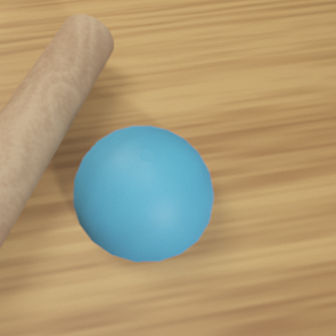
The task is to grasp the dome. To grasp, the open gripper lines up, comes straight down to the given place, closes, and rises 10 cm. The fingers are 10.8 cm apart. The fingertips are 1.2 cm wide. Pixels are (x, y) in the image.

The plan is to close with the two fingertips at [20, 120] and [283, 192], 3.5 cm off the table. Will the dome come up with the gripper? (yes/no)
no
